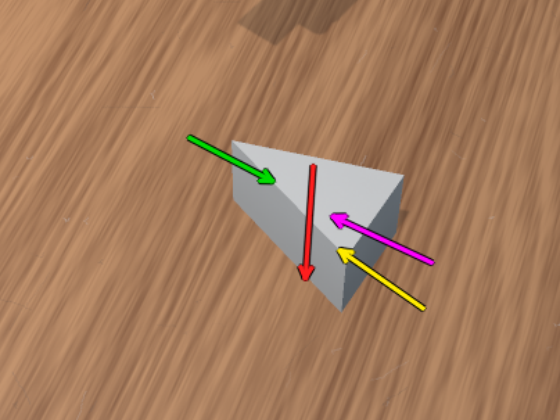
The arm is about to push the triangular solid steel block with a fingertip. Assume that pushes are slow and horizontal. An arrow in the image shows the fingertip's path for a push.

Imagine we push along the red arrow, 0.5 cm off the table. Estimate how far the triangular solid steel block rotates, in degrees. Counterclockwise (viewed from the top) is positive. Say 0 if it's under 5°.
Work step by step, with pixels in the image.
The push goes from (313, 166) to (305, 278).
In the image, it goes mostly down.
The center of mass is at (324, 219). Projected to the push's height, it's at (323, 239).
The push's line passes left of the center of mass.
Pushing down, left of the center of mass, turns it counterclockwise.
Answer: 40
